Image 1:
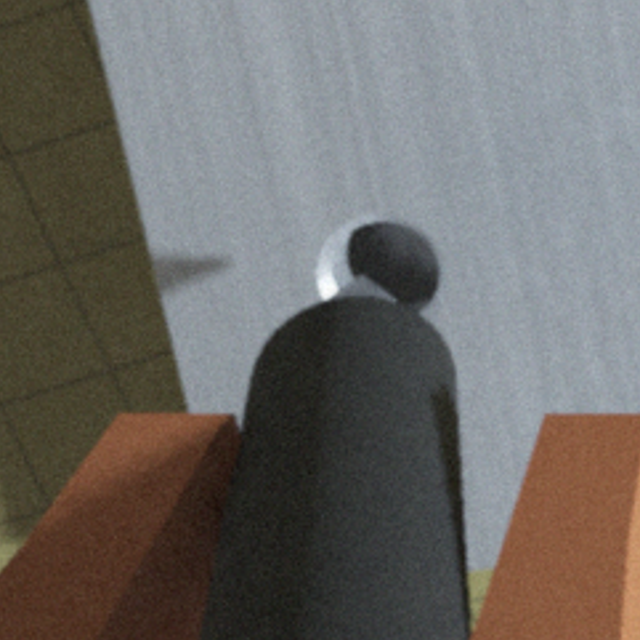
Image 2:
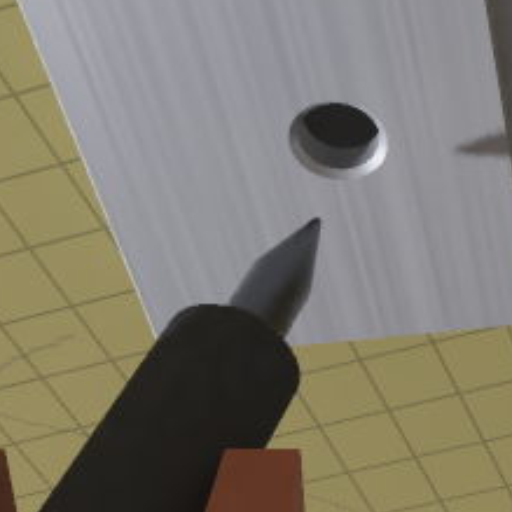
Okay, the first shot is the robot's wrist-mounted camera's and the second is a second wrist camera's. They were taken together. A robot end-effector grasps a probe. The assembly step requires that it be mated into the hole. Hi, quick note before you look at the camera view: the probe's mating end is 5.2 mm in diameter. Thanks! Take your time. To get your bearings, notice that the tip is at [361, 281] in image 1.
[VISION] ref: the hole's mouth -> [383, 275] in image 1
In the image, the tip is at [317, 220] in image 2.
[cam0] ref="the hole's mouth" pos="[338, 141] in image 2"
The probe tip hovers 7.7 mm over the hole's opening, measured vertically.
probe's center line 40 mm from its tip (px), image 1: [340, 609]

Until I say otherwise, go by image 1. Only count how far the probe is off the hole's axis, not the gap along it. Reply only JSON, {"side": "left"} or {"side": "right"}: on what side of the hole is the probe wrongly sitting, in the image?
{"side": "right"}

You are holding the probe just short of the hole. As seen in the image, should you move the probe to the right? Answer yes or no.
No
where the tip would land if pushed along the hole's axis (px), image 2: [328, 164]
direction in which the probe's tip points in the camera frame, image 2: [0.23, -0.59, 0.77]
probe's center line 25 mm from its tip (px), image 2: [180, 442]
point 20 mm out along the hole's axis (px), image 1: [279, 404]
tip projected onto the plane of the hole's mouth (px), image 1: [396, 239]

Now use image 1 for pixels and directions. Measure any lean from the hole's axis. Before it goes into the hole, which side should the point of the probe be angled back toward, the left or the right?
It should be angled back toward the right.

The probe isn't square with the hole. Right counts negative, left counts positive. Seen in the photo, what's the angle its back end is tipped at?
-15°
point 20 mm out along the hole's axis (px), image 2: [309, 298]

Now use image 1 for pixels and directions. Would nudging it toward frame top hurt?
Yes

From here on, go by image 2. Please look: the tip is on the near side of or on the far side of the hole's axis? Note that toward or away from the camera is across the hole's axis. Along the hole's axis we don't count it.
far side

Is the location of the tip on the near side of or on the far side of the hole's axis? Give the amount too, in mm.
far side, 2.7 mm
